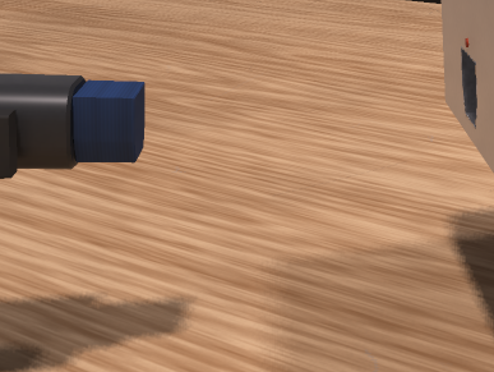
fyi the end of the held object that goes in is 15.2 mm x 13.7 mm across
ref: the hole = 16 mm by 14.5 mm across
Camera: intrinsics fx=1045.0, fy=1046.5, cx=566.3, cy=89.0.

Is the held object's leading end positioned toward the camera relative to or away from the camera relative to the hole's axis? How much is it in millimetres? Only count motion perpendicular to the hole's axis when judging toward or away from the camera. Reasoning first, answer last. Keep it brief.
Leading end at (139, 122), hole at (469, 88)
Gap along the axis ≈ 67.3 mm
Pushed straight in, it lands at (467, 95)
Its miss has a component of 2.6 px away from the camera
Scale that way ≈ 0.81 px/mm
Offset = 2.6 / 0.81 = 3.2 mm
=> away, 3.2 mm
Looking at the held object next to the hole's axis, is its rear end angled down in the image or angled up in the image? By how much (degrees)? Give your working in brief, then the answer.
Leading end at (139, 122)
20 mm back along its center line: (31, 120)
If it were straight, that would be at (31, 131)
The difference has a component of 10.9 px up in the image
At about 5.07 px/mm, that's 10.9 / 5.07 = 2.1 mm
Its rear end leans asin(2.1 / 20) = 6° that way, so its leading end points down in the image
=> up, 6 degrees
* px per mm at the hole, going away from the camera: 0.8
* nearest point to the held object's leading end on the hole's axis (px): (137, 114)
